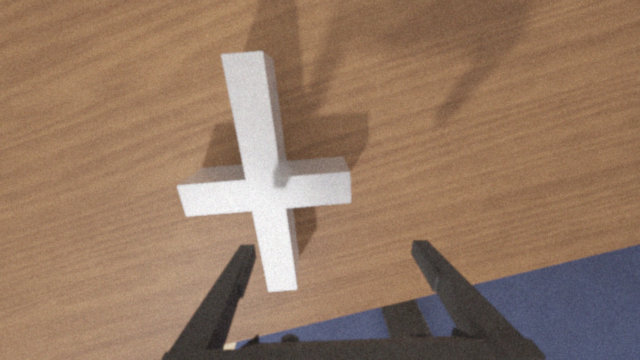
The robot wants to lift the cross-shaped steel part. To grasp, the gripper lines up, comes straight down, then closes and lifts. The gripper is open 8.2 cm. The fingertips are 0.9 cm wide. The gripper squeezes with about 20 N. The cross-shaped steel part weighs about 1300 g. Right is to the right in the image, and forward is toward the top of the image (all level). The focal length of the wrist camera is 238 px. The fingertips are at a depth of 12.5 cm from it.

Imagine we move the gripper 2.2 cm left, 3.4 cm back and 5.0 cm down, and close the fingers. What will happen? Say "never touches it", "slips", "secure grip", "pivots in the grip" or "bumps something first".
pivots in the grip

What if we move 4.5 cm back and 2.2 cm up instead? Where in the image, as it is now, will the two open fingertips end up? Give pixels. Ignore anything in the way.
[255, 350] and [415, 344]

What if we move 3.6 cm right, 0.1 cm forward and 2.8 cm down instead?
[322, 220] and [449, 217]

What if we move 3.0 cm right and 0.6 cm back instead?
[313, 259] and [464, 255]

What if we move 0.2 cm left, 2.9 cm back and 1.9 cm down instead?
[263, 269] and [390, 265]
